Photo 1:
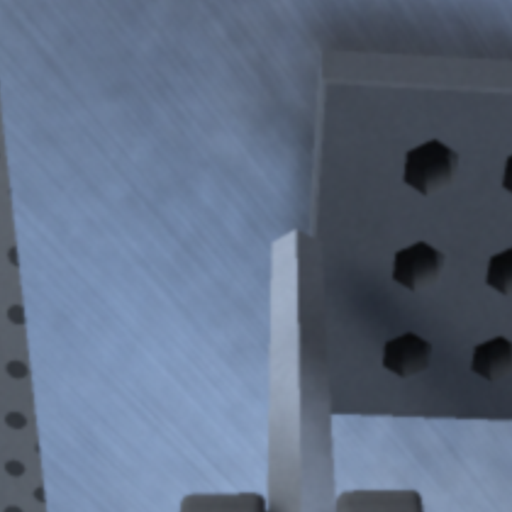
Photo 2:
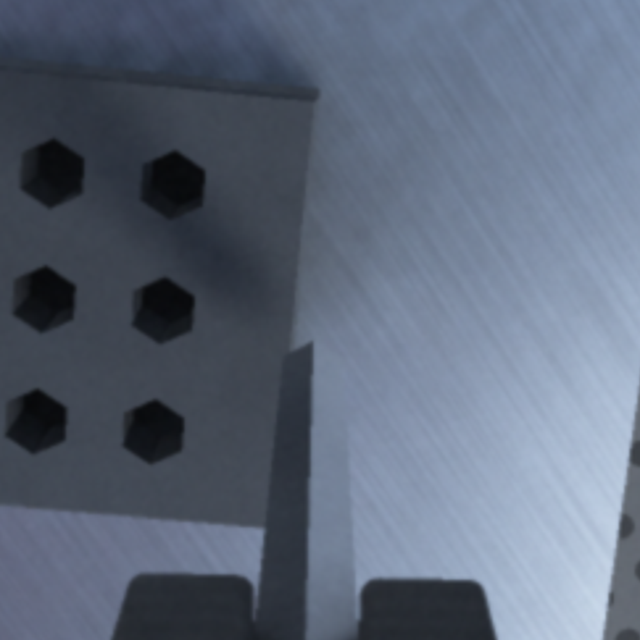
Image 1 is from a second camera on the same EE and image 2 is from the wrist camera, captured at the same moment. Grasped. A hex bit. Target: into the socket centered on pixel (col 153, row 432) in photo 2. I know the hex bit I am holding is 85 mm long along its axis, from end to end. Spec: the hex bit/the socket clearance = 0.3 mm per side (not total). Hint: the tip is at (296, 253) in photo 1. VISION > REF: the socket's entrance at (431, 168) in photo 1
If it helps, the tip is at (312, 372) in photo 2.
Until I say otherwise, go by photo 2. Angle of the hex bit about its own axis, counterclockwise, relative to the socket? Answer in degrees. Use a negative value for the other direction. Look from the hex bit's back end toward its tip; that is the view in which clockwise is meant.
4
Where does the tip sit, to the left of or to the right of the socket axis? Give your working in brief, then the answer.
Tip at (312, 372), socket at (153, 432)
Gap along the axis ≈ 6.9 mm
Pushed straight in, it lands at (313, 357)
Its miss has a component of 140.5 px right
Scale that way ≈ 6.95 px/mm
Offset = 140.5 / 6.95 = 20.2 mm
So: right
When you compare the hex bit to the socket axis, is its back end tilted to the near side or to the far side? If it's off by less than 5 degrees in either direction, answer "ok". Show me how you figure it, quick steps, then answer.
If it were straight, the hex bit would be seen about 18° from end-on
It's seen about 18° from end-on
Its back end leans 18 - 18 = 0°
So: ok
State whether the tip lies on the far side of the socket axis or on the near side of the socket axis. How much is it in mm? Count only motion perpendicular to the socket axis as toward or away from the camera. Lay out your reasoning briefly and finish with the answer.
Photo 2: tip at (312, 372), socket at (153, 432)
Photo 1: tip at (296, 253), socket at (431, 168)
Let g be the gap along the axis, d the offset away from photo 2's camera, and s the offset to the right in photo 2
s ≈ 20.2 mm
In photo 2 it looks -14.7 mm out along the axis: 0.37 g + 0.92 d - 0.14 s = -14.7
In photo 1 it looks 7.2 mm out along the axis: 0.4 g - 0.82 d - 0.42 s = 7.2
Solving: g = 7.0 mm, d = -15.7 mm
So: near side, 15.7 mm
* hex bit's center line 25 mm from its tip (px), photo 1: (298, 328)
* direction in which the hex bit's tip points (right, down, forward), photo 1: [-0.02, -0.63, 0.78]
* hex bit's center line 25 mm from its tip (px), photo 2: (311, 438)
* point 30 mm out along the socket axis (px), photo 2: (119, 521)
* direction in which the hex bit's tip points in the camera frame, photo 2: [-0.02, -0.16, 0.99]
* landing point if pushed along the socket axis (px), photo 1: (296, 235)
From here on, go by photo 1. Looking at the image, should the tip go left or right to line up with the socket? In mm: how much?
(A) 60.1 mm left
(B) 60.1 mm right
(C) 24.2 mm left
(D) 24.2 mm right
D
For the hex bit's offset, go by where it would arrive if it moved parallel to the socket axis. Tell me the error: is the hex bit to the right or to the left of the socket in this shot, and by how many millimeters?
To the left, 24.2 millimeters
